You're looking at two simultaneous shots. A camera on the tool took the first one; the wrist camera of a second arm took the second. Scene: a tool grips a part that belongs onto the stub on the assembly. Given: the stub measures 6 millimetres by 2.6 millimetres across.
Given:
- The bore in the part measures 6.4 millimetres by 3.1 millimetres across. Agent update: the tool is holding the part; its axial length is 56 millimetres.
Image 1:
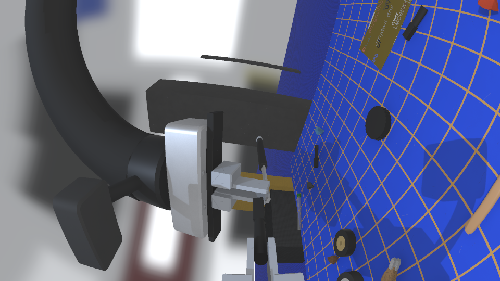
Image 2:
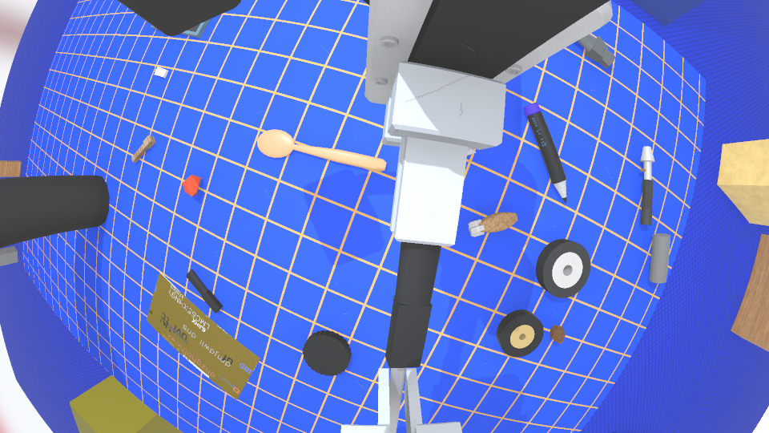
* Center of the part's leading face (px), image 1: [258, 202]
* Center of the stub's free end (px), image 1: [268, 200]
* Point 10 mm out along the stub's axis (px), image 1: [269, 208]
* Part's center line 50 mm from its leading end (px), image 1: [260, 252]
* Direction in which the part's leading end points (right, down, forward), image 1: [0.02, -0.37, 0.93]
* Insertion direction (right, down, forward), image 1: [0.00, -0.34, 0.94]
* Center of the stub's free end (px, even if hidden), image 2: [399, 357]
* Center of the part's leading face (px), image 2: [402, 362]
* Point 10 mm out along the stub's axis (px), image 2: [402, 335]
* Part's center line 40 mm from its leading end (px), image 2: [419, 255]
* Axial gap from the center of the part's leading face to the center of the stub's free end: 3.2 mm
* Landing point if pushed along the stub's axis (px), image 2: [401, 369]
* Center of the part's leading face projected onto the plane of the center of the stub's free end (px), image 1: [258, 200]
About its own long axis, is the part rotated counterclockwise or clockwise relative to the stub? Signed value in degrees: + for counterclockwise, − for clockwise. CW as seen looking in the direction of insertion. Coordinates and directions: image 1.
28.9
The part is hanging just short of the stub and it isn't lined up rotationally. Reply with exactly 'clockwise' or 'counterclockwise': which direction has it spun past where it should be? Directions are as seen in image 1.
counterclockwise
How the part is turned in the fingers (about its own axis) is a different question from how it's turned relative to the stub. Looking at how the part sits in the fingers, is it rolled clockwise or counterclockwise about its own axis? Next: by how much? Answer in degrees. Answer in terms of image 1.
Counterclockwise, 7.0°
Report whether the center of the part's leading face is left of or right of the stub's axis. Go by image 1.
Left
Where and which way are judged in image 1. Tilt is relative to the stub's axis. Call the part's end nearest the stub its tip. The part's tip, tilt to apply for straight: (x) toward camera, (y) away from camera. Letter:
y
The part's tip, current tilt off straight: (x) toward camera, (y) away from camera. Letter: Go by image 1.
x
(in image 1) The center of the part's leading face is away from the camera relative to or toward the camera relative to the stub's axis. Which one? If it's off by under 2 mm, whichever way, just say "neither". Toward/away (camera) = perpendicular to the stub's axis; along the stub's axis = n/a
neither
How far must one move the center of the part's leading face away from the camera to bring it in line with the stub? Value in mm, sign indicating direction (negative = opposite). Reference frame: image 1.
1.4
